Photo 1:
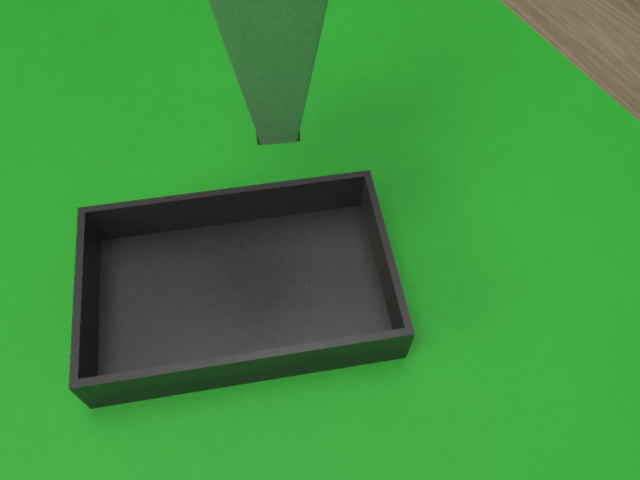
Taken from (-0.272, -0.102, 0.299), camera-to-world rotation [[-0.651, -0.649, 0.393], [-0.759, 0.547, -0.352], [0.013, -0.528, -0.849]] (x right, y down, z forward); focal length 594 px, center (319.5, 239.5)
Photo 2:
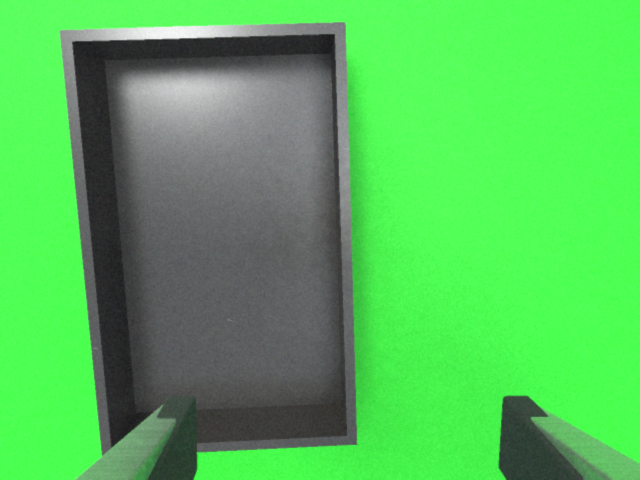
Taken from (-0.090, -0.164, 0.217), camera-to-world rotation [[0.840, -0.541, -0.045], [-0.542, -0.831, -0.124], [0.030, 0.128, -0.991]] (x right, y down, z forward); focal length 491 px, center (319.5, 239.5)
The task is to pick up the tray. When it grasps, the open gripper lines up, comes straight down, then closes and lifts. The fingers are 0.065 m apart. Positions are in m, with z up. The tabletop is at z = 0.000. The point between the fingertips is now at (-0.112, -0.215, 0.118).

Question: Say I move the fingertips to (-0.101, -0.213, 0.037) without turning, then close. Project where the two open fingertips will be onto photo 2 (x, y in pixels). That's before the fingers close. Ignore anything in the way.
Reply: (266, 302) and (437, 302)

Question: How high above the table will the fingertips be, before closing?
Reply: 0.037 m

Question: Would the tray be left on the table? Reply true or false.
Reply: true
